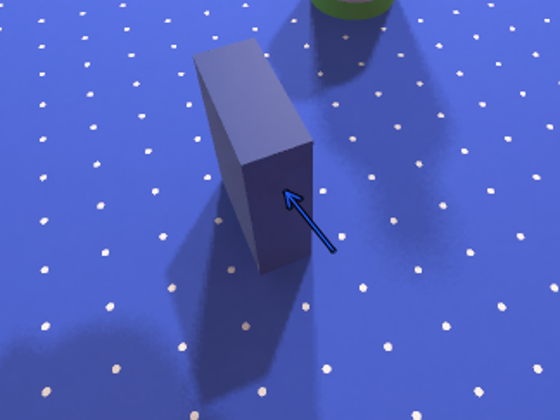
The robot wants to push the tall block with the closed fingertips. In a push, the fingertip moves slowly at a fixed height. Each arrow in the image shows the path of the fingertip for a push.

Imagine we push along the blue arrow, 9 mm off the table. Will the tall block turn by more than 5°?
No.
